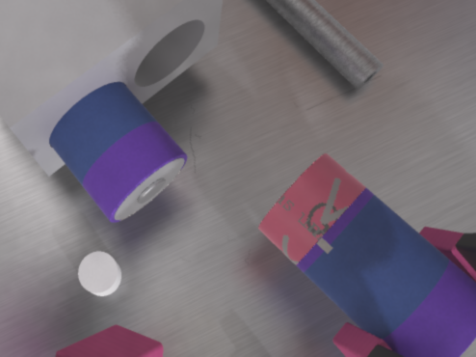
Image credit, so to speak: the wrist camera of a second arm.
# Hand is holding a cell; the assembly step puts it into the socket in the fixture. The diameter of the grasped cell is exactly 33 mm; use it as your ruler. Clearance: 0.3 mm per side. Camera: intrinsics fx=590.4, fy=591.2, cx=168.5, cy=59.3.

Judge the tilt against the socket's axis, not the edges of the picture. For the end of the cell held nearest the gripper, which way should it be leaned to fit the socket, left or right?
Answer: left

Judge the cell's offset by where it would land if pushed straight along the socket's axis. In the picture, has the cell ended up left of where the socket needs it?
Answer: Yes

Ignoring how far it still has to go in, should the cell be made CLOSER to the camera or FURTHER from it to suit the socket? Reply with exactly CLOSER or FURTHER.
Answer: FURTHER

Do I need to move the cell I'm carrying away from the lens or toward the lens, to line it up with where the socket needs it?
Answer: I need to move it away from the lens.
